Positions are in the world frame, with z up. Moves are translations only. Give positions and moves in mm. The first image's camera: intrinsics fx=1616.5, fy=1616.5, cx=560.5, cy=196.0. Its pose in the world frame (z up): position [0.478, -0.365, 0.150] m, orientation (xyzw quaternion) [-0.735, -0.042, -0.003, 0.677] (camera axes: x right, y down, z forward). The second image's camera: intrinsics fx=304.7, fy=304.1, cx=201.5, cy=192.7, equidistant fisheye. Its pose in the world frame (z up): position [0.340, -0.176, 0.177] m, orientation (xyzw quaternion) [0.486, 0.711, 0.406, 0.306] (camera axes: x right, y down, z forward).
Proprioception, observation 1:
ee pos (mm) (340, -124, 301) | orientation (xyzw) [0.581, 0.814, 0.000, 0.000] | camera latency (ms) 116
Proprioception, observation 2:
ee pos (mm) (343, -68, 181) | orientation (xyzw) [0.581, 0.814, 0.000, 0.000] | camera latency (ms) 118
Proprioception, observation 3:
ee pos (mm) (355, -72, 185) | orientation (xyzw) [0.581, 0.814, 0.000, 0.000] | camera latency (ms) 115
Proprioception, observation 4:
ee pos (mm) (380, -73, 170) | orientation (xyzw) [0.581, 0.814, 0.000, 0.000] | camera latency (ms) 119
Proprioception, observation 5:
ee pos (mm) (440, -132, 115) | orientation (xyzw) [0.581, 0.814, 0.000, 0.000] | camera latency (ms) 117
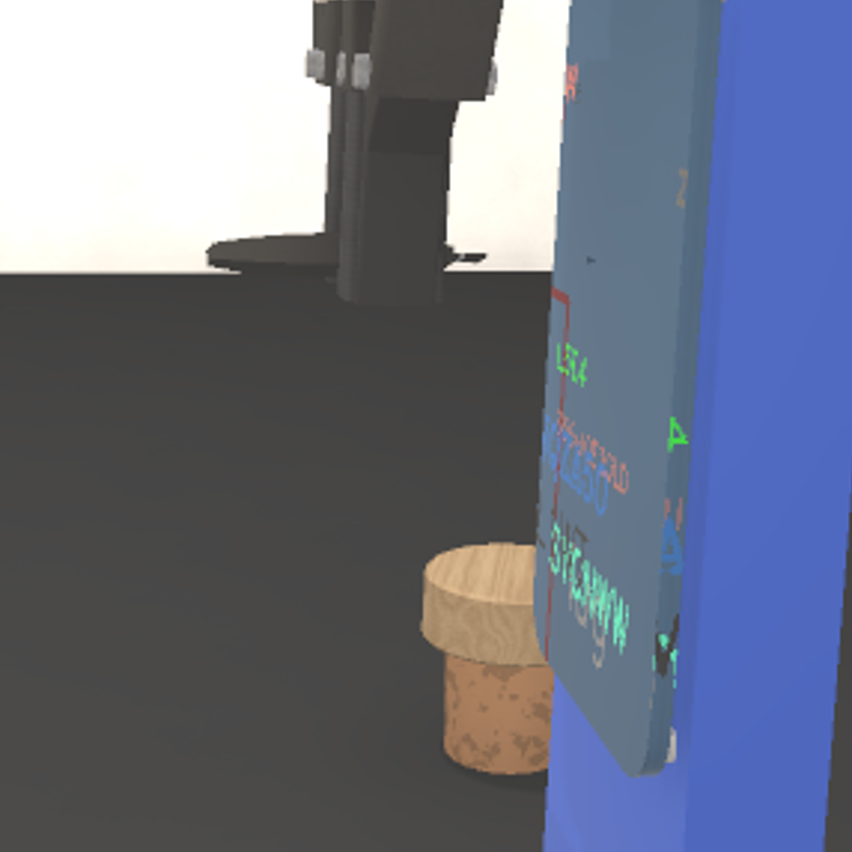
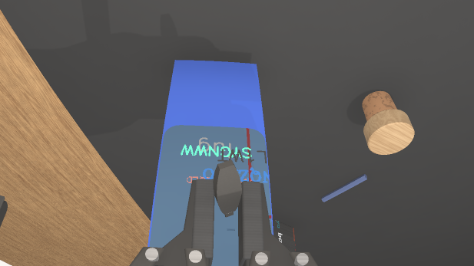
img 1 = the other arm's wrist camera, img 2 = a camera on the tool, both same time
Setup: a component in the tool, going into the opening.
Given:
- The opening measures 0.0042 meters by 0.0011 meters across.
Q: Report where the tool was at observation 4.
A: (380, -73, 170)
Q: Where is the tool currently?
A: (440, -132, 115)
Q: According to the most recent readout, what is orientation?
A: [0.581, 0.814, 0.000, 0.000]
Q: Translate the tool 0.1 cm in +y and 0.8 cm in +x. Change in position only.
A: (8, 1, 0)
